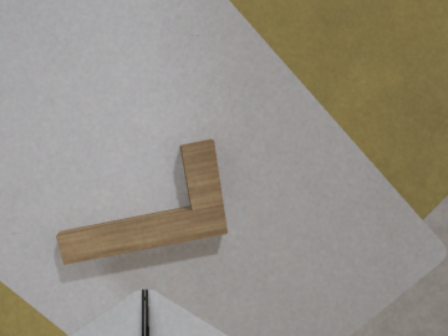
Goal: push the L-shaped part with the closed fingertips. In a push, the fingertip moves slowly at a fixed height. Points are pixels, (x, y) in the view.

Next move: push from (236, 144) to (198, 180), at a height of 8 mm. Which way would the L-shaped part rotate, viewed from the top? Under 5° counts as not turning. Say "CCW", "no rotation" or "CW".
no rotation
